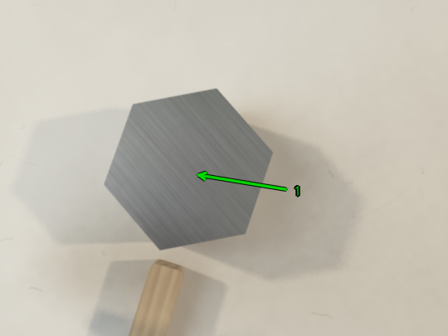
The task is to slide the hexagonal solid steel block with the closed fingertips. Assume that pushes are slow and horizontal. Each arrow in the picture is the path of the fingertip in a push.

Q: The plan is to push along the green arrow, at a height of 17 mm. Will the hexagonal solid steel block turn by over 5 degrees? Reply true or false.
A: false
